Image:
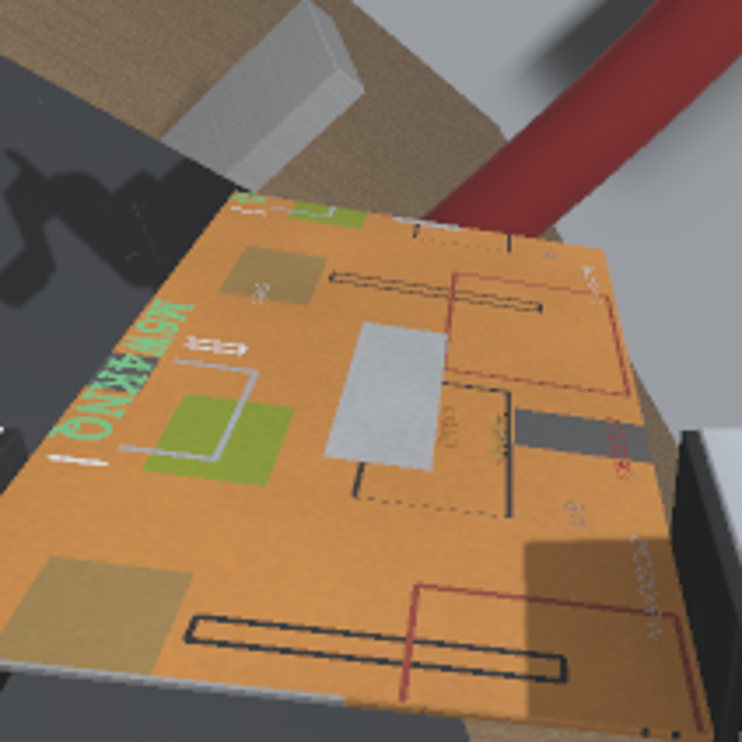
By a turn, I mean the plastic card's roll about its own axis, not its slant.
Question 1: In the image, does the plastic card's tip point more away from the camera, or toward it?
Away

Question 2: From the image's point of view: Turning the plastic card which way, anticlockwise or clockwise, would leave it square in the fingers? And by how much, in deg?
Anticlockwise, 9 degrees

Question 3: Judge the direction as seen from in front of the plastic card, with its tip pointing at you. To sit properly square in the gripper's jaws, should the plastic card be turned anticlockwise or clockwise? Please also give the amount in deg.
Clockwise, 9 degrees

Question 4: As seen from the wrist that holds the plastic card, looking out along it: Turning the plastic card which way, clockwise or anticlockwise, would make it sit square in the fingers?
Anticlockwise
